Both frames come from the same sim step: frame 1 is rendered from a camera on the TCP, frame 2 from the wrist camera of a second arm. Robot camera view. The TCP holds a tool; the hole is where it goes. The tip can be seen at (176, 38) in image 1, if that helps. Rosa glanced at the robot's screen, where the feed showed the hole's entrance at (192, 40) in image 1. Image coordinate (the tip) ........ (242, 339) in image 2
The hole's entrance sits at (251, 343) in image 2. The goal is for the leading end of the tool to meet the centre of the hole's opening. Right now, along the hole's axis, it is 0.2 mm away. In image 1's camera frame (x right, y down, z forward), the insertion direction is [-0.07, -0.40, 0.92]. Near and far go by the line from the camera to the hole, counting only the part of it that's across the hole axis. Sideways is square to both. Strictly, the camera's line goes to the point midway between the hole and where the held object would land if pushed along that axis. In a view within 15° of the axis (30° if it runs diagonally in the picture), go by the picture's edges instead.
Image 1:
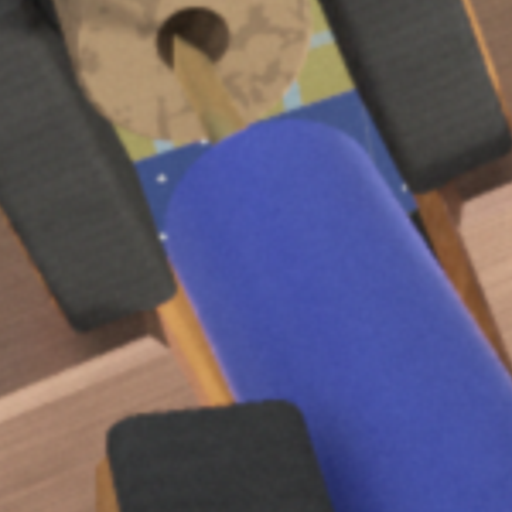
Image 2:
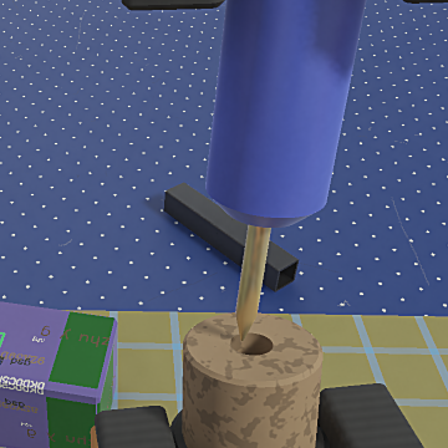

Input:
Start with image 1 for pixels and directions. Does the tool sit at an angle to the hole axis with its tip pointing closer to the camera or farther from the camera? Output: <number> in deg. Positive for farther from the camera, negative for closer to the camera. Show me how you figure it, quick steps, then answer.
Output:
Tip at (176, 38)
30 mm back along its center line: (372, 397)
If it were straight, that would be at (307, 374)
The difference has a component of 46.7 px farther from the camera
At about 18.57 px/mm, that's 46.7 / 18.57 = 2.5 mm
Its tail end leans asin(2.5 / 30) = 5° that way, so its tip points closer to the camera
Final answer: -5
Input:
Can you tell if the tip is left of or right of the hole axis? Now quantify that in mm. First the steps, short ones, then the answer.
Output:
Tip at (176, 38), hole at (192, 40)
Gap along the axis ≈ 0.2 mm
Pushed straight in, it lands at (175, 37)
Its miss has a component of 14.8 px left
Scale that way ≈ 17.84 px/mm
Offset = 14.8 / 17.84 = 0.8 mm
Final answer: left, 0.8 mm
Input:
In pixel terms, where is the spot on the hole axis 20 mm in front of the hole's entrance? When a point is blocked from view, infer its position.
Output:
(274, 242)
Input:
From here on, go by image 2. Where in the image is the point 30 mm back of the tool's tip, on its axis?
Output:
(287, 45)
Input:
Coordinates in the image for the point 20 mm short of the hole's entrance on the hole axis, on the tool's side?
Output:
(259, 154)
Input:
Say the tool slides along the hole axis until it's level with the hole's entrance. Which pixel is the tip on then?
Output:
(242, 341)
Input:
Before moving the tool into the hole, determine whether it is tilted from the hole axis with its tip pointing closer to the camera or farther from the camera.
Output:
farther
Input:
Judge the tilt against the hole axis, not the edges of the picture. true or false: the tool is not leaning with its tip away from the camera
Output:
false
